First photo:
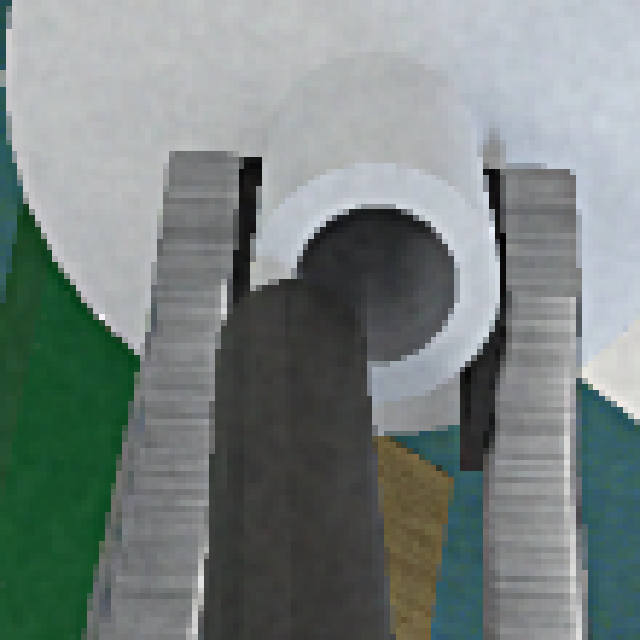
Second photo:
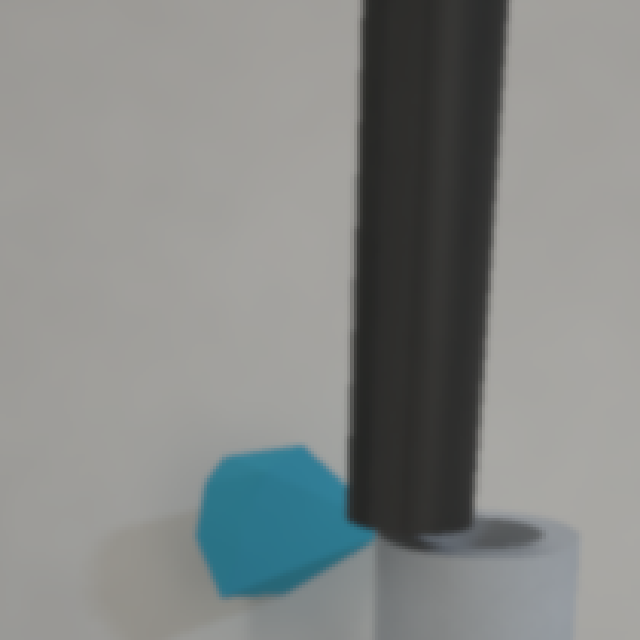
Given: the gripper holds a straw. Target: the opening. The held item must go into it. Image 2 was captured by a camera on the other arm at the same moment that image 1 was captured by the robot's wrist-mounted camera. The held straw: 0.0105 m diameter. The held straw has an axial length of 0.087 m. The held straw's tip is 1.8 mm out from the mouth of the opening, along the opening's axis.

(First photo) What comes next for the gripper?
Shift the straw 6 mm to the right and 4 mm toward the viewer. Then guide it straight in.
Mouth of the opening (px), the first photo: [375, 285]
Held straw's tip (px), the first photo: [291, 350]
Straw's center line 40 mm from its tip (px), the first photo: [296, 610]
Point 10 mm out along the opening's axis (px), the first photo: [376, 335]
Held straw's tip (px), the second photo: [410, 520]
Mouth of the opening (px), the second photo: [477, 531]
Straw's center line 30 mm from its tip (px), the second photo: [429, 115]
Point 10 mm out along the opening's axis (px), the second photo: [482, 413]
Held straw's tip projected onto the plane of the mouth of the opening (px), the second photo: [409, 542]
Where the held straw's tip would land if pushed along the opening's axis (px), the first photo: [292, 341]
